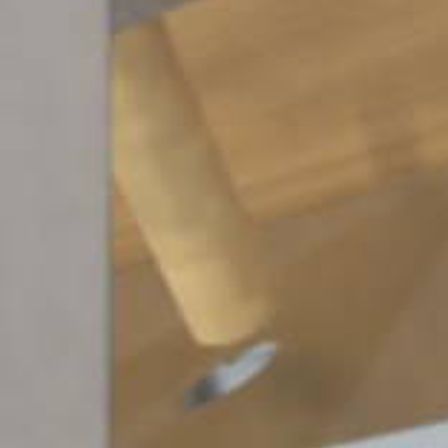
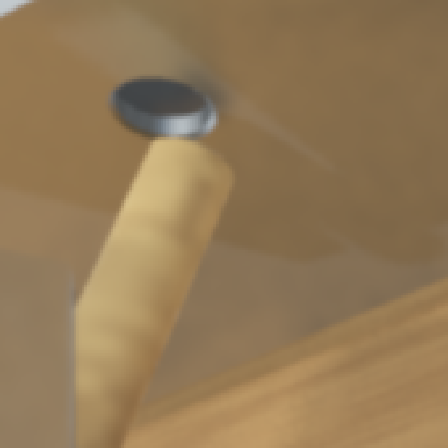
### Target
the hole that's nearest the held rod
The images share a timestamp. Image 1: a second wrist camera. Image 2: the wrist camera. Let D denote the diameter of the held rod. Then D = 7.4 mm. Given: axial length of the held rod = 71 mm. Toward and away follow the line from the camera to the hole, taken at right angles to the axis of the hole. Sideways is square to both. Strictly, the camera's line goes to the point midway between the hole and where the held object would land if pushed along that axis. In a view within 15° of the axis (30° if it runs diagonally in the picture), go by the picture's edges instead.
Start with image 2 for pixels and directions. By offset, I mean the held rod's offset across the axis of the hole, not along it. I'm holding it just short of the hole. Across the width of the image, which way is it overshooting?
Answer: To the right.
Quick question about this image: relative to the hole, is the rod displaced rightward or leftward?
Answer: It's displaced rightward.
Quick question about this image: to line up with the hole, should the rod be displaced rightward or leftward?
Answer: It should be displaced leftward.
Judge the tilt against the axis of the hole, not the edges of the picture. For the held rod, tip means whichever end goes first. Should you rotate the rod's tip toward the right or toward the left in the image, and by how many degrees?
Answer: Toward the left, 20°
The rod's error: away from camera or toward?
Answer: Away from the camera.
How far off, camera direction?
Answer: 3 mm too far from the camera.
